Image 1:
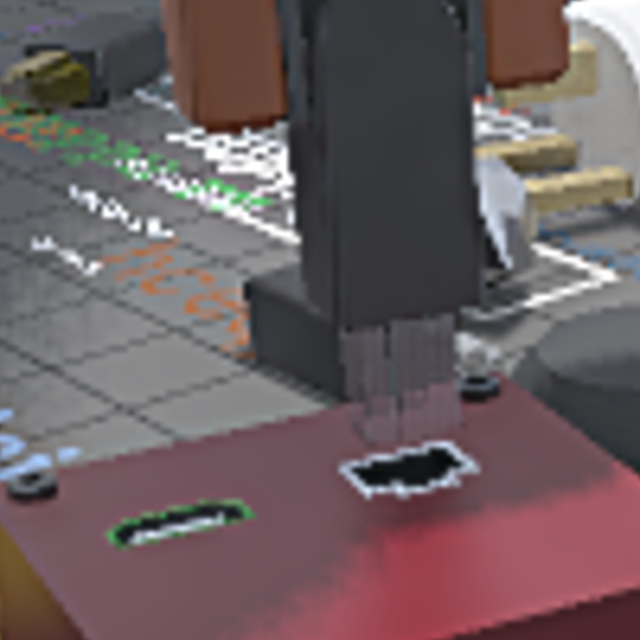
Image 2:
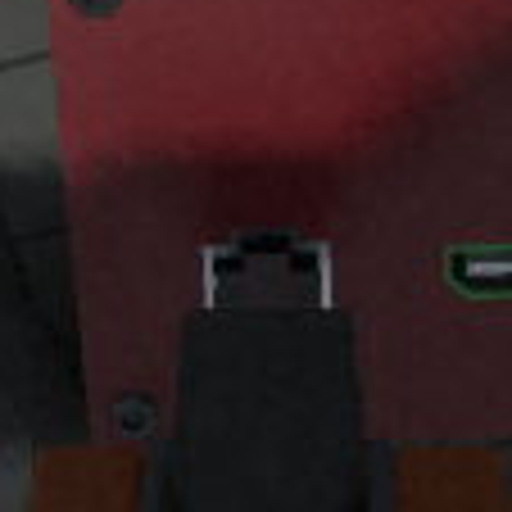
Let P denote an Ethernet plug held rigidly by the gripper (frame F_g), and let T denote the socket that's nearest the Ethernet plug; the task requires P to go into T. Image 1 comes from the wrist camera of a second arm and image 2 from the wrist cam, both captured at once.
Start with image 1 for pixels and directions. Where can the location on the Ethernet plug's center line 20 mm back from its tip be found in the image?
(391, 259)
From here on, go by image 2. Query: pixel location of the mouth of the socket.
(267, 281)
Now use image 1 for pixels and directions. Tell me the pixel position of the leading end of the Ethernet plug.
(406, 425)
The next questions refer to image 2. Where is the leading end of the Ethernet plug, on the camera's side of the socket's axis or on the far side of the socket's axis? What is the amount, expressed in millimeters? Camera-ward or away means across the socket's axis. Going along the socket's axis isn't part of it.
1.0 mm to the camera's side
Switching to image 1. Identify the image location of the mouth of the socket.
(407, 467)
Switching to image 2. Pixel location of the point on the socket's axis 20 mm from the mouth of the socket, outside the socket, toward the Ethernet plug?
(266, 368)
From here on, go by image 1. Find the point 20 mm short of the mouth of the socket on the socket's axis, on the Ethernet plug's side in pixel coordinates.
(393, 305)
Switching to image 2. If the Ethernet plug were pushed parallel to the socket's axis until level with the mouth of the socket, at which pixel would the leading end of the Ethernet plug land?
(267, 274)
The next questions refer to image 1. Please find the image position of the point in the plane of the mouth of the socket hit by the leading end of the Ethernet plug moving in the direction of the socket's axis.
(410, 470)
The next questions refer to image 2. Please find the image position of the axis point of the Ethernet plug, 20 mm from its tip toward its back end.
(267, 388)
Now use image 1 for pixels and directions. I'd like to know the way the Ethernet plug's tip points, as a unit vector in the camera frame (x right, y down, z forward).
[0.03, 0.84, 0.54]
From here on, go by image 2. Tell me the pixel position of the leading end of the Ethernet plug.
(267, 297)
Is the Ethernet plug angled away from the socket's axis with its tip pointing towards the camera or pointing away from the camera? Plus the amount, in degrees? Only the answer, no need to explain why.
0°
